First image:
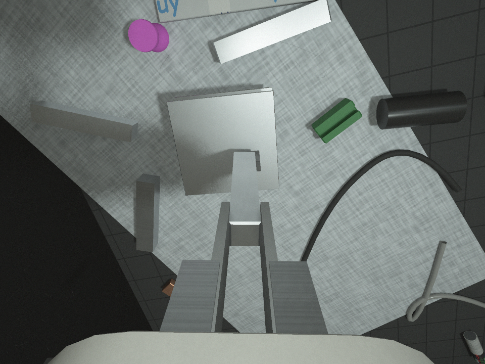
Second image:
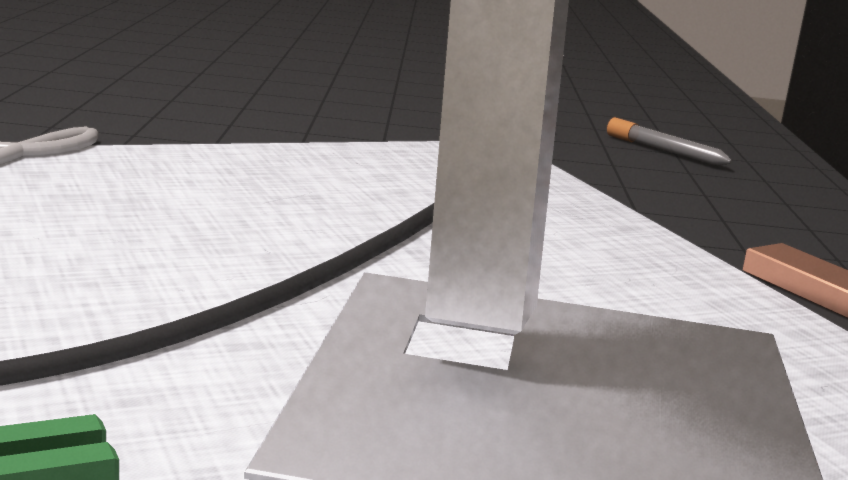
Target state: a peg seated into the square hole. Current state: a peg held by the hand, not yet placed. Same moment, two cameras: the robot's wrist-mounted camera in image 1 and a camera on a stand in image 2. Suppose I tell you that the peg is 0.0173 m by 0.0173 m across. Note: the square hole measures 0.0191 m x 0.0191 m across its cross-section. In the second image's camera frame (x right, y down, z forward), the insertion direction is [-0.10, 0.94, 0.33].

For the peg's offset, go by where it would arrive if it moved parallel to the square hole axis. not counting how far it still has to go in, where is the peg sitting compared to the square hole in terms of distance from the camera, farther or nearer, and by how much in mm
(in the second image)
nearer, 3.8 mm
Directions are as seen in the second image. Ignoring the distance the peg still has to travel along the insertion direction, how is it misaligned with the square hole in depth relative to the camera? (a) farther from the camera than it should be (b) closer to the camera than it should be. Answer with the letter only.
b
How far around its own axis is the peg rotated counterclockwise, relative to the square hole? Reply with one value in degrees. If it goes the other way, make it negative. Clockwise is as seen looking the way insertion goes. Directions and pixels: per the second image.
-6
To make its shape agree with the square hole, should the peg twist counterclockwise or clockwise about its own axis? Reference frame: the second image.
counterclockwise
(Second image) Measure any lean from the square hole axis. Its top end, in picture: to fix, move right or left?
right
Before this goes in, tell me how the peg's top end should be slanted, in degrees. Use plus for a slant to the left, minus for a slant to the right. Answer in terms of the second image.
-2°
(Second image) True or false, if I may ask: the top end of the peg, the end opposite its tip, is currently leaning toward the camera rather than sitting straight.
False
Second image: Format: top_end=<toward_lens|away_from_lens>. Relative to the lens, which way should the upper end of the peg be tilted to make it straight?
top_end=toward_lens
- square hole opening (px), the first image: x=249, y=161
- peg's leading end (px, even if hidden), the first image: x=244, y=160
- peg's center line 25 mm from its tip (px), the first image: x=244, y=175
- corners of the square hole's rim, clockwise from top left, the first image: x=236, y=152, x=259, y=150, x=260, y=171, x=239, y=172
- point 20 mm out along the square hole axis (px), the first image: x=248, y=170
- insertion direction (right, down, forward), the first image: [0.05, -0.41, 0.91]
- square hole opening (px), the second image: x=461, y=340
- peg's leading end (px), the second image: x=482, y=316
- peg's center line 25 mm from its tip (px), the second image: x=494, y=182
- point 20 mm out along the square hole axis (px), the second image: x=473, y=240
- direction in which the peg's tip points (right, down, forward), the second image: [-0.08, 0.97, 0.23]
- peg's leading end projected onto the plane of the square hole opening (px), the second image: x=477, y=351
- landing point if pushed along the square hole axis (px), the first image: x=244, y=158
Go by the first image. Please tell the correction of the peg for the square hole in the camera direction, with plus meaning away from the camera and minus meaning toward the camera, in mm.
+2.9 mm
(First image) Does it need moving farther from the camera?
Yes.
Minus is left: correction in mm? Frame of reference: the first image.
4.1 mm
